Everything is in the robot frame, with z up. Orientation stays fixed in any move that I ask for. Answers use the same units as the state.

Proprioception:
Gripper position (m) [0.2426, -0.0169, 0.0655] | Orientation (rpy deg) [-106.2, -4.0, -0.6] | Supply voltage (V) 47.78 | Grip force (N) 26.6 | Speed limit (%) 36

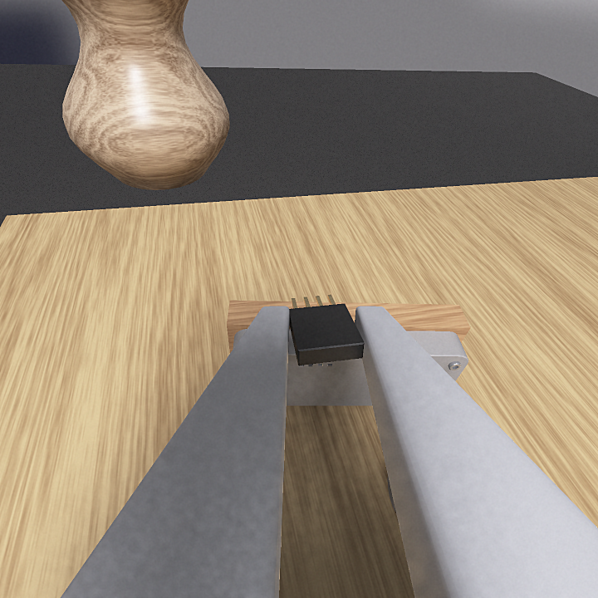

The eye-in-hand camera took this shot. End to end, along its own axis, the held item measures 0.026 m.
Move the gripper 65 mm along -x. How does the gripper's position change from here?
[-0.0650, 0.0000, 0.0000]

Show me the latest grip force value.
26.6 N
